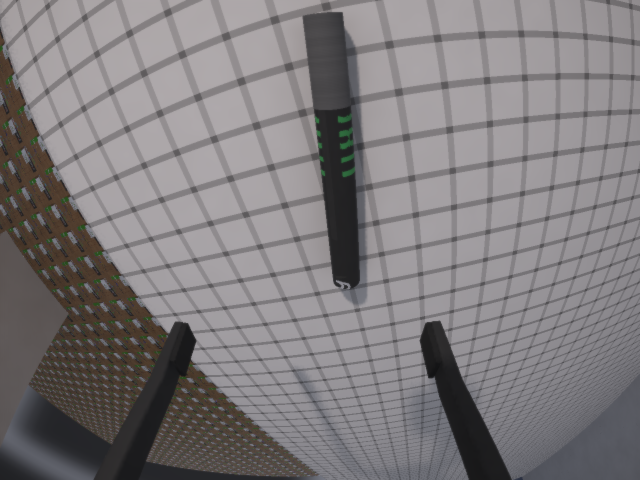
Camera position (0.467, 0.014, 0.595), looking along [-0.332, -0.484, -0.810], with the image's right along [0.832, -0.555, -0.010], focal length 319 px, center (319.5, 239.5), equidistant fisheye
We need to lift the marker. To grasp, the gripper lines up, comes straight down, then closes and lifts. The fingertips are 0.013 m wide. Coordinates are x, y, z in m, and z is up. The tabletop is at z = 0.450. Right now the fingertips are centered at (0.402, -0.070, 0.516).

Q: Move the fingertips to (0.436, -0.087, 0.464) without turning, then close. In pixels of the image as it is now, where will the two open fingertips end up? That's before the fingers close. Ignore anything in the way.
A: (287, 250) and (465, 247)

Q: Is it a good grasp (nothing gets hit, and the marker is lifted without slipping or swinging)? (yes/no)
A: no

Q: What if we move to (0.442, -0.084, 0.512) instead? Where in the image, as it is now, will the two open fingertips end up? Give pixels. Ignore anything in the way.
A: (284, 314) and (509, 303)

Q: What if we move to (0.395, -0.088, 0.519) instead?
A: (210, 361) and (422, 360)

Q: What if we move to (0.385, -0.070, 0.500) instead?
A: (180, 316) and (381, 318)
